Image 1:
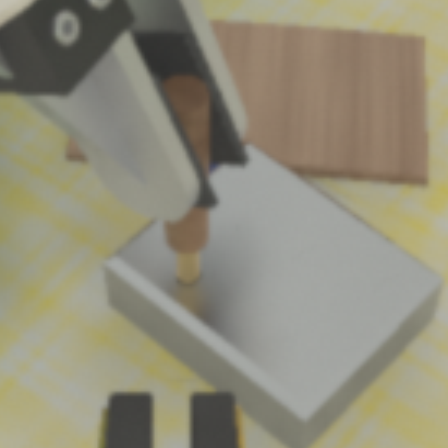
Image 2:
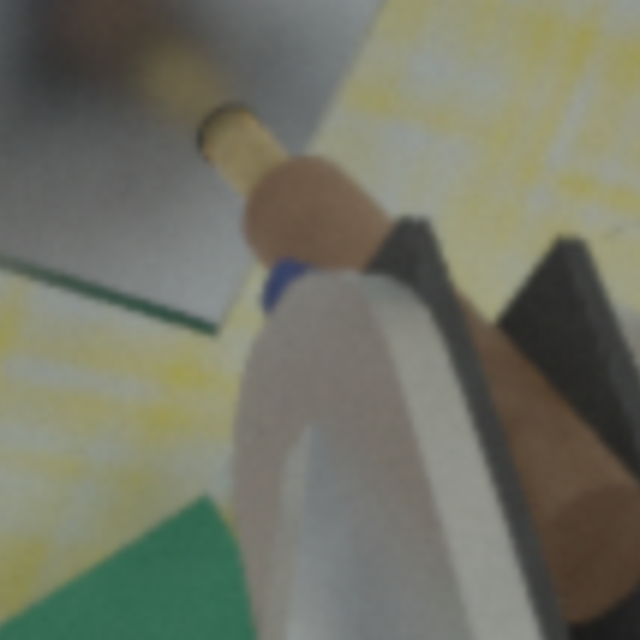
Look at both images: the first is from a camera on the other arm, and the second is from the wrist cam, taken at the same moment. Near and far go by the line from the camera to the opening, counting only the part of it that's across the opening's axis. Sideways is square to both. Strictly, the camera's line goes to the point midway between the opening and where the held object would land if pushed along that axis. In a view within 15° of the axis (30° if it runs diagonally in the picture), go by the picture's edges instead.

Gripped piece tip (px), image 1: (188, 274)
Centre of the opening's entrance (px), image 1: (188, 275)
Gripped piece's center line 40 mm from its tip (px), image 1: (183, 128)
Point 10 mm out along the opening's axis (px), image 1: (187, 242)
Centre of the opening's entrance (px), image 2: (229, 135)
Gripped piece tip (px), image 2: (230, 136)
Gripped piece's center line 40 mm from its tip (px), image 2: (516, 464)
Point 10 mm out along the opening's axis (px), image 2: (288, 200)
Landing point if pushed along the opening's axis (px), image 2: (229, 135)
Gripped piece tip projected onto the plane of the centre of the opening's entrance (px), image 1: (188, 275)
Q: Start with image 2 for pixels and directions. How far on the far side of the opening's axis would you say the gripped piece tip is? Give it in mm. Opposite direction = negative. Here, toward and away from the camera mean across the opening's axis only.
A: 0
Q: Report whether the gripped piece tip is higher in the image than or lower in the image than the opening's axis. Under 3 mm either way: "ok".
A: ok
